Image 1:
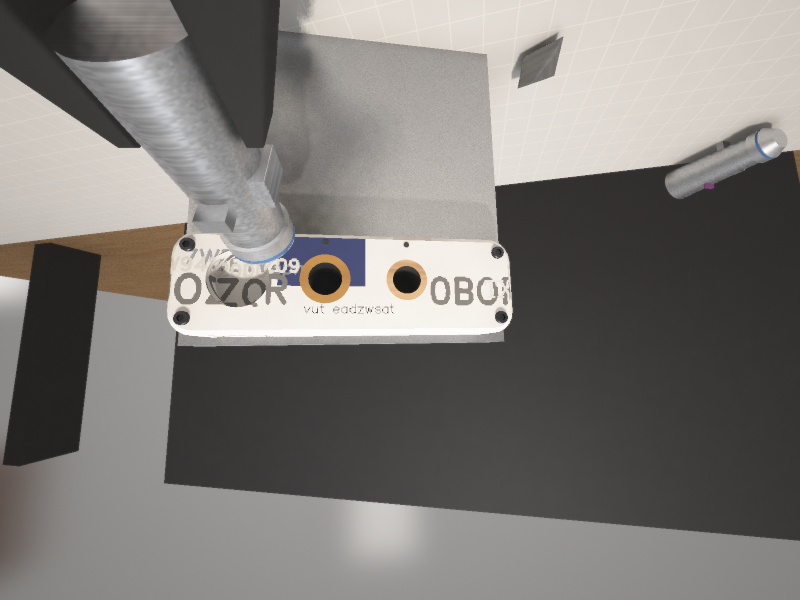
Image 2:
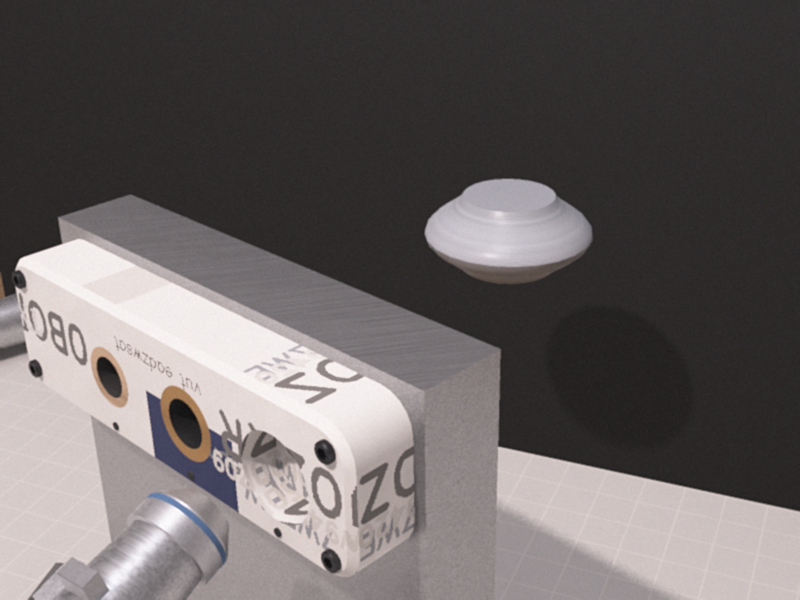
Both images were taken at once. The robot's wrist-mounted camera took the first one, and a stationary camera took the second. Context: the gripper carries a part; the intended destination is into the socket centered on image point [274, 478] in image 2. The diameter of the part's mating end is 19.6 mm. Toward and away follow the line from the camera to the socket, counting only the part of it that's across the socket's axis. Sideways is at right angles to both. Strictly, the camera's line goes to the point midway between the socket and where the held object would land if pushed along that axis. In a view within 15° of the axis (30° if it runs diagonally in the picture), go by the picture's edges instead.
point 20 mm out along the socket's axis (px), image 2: [188, 526]
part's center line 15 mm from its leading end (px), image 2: [152, 566]
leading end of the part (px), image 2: [204, 509]
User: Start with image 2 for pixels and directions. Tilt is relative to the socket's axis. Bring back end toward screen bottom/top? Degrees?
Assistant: Toward screen top, 18°
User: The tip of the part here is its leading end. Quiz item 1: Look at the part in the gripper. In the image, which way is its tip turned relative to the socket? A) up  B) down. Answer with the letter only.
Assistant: A
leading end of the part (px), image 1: [268, 246]
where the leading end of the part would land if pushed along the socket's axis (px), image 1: [274, 254]
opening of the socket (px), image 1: [237, 277]
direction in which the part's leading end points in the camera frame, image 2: [0.56, -0.62, 0.55]
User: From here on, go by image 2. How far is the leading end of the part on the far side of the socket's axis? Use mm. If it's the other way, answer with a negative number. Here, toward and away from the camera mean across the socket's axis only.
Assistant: 14.0
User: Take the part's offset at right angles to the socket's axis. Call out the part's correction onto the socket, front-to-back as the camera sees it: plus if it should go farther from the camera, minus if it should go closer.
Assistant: -14.0 mm
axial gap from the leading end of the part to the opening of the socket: 8.7 mm
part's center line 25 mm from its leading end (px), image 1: [232, 187]
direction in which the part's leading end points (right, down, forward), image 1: [0.00, 0.44, 0.90]
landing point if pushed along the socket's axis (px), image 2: [240, 489]
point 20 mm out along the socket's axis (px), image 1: [213, 261]
